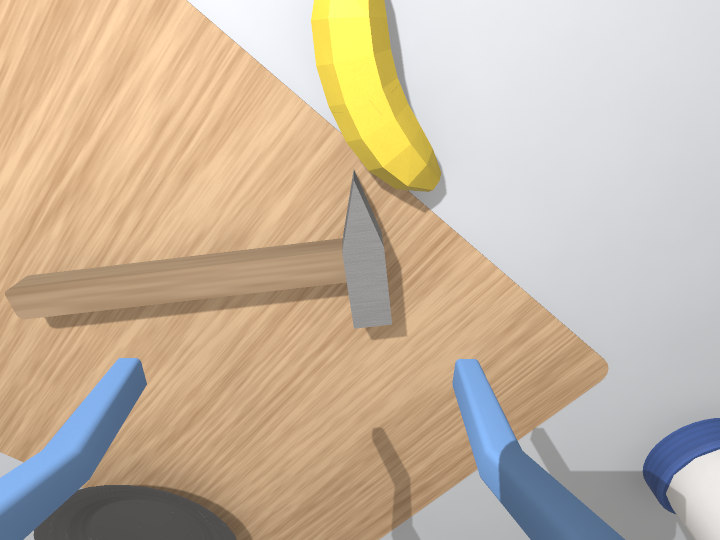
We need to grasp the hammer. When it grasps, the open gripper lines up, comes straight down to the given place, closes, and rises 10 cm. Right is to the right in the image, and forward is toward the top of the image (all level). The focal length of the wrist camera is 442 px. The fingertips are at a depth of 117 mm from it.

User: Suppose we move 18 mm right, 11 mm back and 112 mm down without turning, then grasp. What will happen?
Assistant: The fingers miss it, and close on air.

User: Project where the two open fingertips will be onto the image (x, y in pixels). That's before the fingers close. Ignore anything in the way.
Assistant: [278, 240] and [441, 241]

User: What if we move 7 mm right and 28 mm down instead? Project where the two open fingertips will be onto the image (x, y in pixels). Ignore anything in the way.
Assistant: [203, 313] and [457, 314]

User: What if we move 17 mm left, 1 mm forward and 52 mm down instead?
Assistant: [154, 276] and [378, 277]

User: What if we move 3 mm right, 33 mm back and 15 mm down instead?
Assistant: [194, 418] and [443, 418]

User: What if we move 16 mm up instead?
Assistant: [115, 417] and [467, 417]
